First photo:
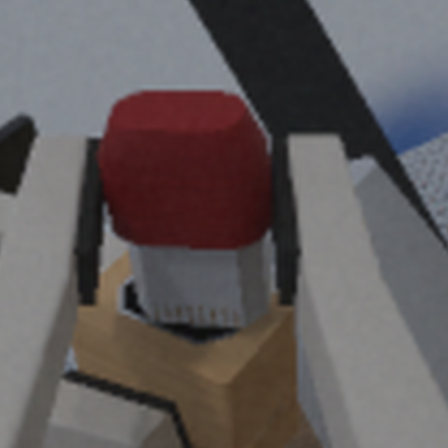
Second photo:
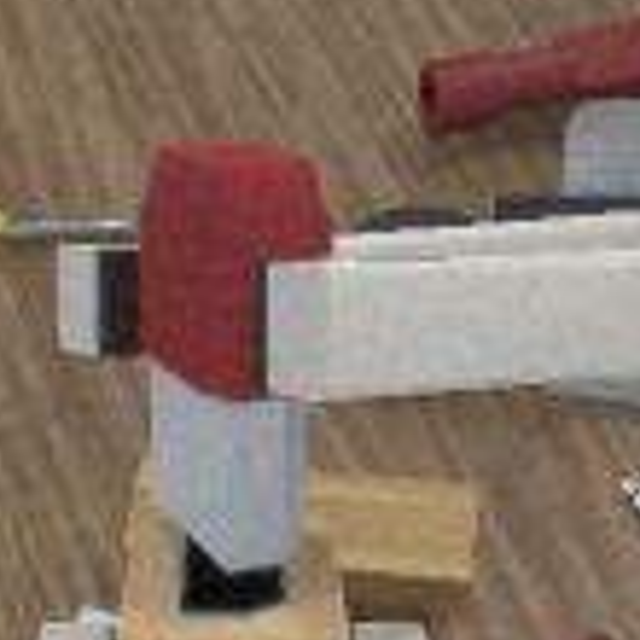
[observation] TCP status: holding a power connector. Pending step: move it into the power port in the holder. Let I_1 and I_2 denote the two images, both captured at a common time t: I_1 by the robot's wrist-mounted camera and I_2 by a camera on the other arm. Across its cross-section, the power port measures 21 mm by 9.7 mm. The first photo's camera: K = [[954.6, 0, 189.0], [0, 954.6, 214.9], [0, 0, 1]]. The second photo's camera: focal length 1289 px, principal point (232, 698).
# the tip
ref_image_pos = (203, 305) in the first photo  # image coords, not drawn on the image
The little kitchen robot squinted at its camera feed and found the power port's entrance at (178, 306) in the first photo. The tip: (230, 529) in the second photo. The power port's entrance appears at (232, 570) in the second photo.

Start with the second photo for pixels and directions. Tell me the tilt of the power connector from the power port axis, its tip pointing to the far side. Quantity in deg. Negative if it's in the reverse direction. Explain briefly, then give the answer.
If it were straight, the power connector would be seen about 69° from end-on
It's seen about 68° from end-on
Its back end leans 69 - 68 = 1° to the near side, so its tip points to the far side
Answer: 1
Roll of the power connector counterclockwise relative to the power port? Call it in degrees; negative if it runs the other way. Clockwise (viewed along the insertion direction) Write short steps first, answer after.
Across its tip, its midline runs from (187, 535) to (271, 522)
Matched to the power port, that would run from (184, 528) to (275, 529)
So it's rolled about 23° counterclockwise
Answer: 23
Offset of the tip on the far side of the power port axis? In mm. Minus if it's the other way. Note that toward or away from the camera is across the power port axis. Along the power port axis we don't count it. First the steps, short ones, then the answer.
The second photo: tip at (230, 529), power port at (232, 570)
The first photo: tip at (203, 305), power port at (178, 306)
Let g be the gap along the axis, d the offset away from the second photo's camera, and s the offset to the right in the second photo
s ≈ -0.3 mm
In the second photo it looks 4.2 mm out along the axis: 0.92 g + 0.39 d = 4.2
In the first photo it looks 4.0 mm across the axis (right is positive): 0.76 d - 0.65 s = 4.0
Solving: g = 2.4 mm, d = 5.0 mm
Answer: 5.0
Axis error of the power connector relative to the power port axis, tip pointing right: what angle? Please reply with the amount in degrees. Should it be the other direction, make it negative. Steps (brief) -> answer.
Tip at (230, 529)
30 mm back along its center line: (232, 214)
If it were straight, that would be at (229, 214)
The difference has a component of 3.1 px right
At about 11.17 px/mm, that's 3.1 / 11.17 = 0.3 mm
Its back end leans asin(0.3 / 30) = 1° that way, so its tip points left
Answer: -1
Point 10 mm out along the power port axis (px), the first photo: (171, 258)
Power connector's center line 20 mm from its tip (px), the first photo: (189, 201)
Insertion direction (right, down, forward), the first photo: [0.09, 0.80, 0.60]
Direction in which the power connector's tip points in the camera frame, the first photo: [0.11, 0.80, 0.60]
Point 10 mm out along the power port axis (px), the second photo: (232, 472)
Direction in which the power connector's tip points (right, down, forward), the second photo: [-0.01, 0.87, 0.49]
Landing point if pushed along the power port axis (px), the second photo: (230, 551)
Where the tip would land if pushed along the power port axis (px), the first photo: (205, 316)
